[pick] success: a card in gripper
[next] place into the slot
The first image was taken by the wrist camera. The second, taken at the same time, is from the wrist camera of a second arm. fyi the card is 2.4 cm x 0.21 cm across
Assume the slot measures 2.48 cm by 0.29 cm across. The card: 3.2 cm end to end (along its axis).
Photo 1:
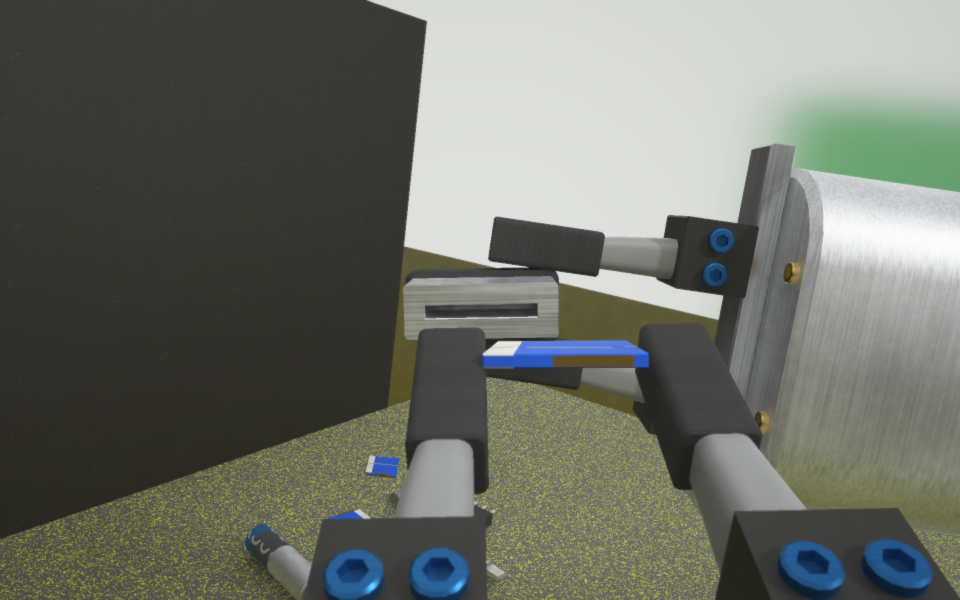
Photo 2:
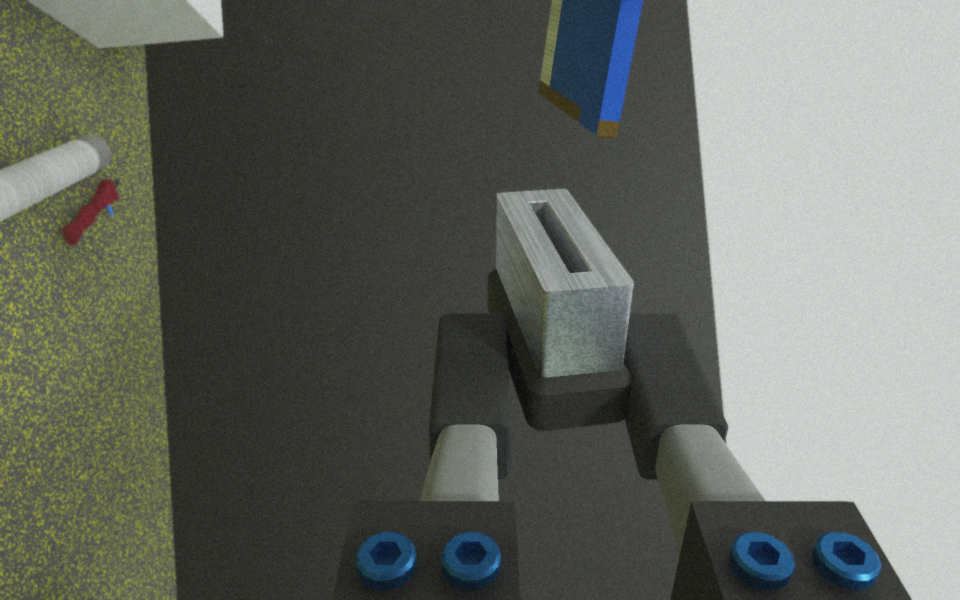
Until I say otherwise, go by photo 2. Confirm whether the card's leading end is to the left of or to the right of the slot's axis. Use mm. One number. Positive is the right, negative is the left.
+1

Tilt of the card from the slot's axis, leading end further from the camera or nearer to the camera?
nearer

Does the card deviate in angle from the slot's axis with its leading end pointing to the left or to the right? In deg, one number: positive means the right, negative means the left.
-6

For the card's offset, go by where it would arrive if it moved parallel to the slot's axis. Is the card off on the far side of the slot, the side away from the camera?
No

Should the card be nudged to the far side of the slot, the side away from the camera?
Yes

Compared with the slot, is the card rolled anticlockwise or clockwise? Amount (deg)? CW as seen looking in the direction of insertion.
0 degrees

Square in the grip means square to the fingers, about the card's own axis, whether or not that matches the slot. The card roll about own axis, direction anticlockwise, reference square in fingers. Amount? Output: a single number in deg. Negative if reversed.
0
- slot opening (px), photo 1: (480, 311)
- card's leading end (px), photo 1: (561, 346)
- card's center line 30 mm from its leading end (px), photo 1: (564, 359)
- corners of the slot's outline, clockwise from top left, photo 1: (424, 305), (537, 303), (537, 316), (425, 318)
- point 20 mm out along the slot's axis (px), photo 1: (478, 326)
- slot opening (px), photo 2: (556, 232)
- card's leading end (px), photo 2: (572, 113)
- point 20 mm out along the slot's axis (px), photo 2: (564, 99)
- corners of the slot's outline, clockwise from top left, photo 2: (529, 201), (546, 200), (590, 270), (570, 272)
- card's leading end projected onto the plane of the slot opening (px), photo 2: (561, 285)
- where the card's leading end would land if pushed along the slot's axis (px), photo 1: (552, 326)

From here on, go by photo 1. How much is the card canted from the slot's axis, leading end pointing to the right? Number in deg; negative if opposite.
+4

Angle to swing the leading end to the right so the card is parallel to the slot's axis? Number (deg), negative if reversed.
-4
